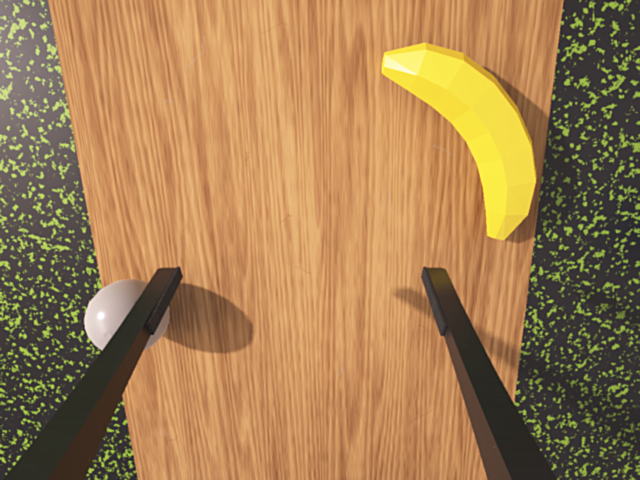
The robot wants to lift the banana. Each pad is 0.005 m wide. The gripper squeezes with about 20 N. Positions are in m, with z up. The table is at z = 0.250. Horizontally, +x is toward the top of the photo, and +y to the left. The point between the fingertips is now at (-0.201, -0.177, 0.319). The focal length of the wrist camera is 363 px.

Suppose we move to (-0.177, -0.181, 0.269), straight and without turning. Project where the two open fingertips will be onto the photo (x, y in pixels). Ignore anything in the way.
(224, 193) and (408, 192)

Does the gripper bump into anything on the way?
No

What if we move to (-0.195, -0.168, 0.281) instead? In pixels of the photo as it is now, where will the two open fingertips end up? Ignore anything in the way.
(193, 232) and (384, 232)

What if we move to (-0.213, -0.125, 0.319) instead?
(55, 299) and (287, 300)

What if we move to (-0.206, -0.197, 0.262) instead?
(260, 245) and (432, 245)
